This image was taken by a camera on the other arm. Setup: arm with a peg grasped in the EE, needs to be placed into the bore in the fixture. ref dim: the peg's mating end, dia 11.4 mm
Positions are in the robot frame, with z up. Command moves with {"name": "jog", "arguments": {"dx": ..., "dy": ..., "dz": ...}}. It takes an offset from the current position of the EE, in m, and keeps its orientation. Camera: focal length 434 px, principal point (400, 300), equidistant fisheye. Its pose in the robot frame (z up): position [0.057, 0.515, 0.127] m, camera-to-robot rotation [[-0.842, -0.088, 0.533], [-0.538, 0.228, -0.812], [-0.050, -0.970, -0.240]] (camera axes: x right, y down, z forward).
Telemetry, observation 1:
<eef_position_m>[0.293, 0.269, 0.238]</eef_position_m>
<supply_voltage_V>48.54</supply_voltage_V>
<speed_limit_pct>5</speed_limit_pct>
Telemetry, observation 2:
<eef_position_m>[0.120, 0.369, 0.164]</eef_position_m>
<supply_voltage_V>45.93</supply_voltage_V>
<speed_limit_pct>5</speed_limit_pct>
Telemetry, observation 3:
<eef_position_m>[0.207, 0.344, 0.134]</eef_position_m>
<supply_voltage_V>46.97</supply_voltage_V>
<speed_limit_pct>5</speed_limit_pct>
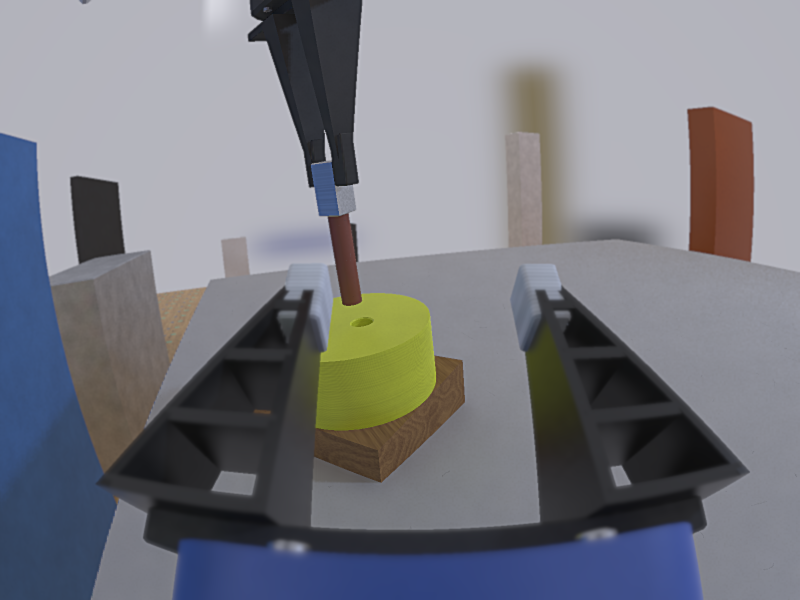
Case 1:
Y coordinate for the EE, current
0.344 m

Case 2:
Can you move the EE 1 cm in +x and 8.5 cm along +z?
{"name": "jog", "arguments": {"dx": 0.010, "dy": 0.000, "dz": 0.085}}

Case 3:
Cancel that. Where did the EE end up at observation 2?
[0.120, 0.369, 0.164]
